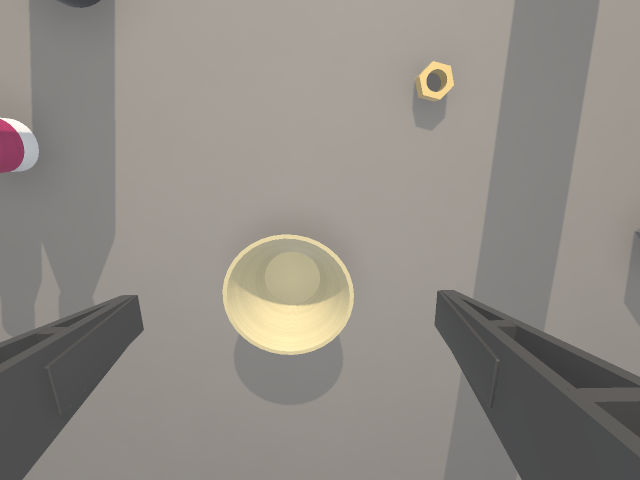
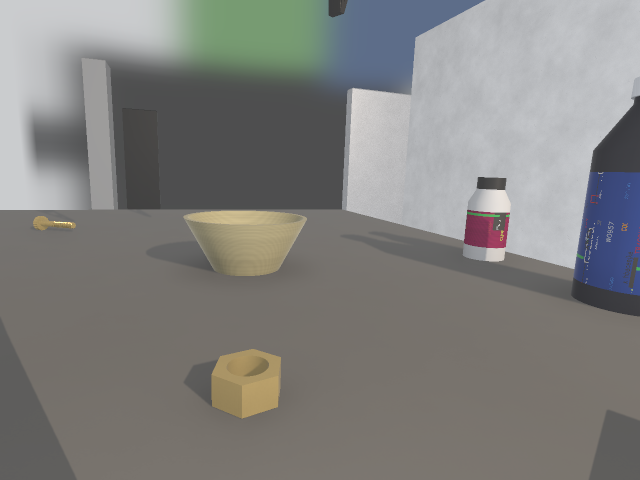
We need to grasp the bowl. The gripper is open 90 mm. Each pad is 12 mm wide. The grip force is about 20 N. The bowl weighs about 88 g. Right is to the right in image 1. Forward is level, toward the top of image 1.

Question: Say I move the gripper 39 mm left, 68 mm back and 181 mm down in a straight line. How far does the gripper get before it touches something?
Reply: All the way
